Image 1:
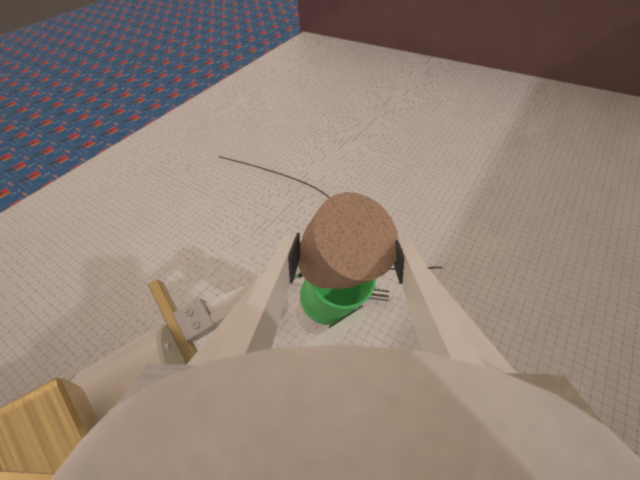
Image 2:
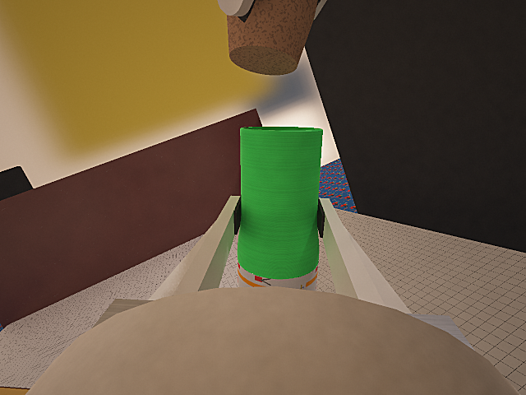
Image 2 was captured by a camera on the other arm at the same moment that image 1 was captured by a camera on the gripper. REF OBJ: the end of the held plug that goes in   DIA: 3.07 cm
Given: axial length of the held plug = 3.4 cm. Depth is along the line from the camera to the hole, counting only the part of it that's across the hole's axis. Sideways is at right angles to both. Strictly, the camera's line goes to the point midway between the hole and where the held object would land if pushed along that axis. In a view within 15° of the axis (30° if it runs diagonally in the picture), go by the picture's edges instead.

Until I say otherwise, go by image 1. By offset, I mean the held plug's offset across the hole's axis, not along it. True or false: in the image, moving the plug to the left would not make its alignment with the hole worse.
False
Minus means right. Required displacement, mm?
-11.1 mm
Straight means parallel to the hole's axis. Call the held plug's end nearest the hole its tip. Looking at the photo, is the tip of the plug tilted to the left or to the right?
To the left.
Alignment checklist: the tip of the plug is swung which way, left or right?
left
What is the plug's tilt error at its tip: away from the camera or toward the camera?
The tip is off by 8° toward the camera.
